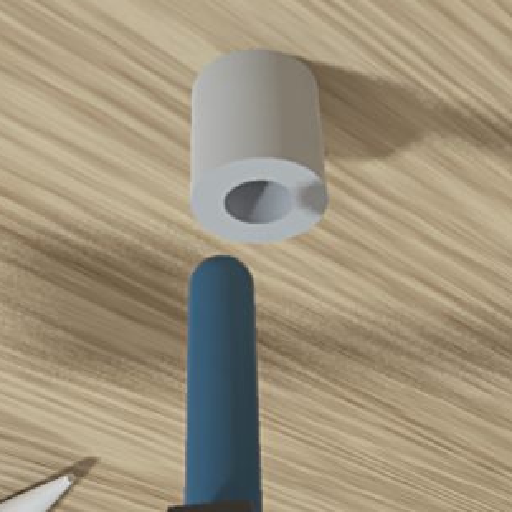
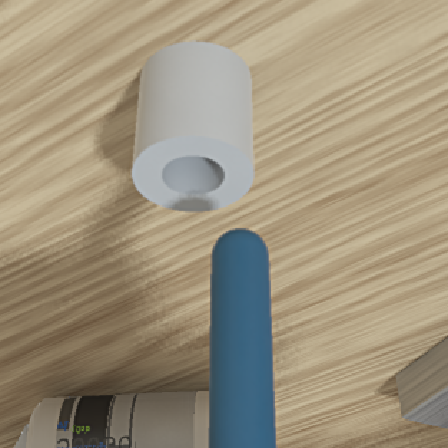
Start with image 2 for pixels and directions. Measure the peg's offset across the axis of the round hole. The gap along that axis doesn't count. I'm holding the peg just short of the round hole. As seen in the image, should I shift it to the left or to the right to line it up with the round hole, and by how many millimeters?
To the left, 7 mm
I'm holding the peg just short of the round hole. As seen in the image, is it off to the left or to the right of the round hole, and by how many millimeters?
To the right, 7 mm
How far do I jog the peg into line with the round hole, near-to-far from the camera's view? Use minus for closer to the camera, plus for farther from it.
+5 mm
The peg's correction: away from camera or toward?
Away from the camera.
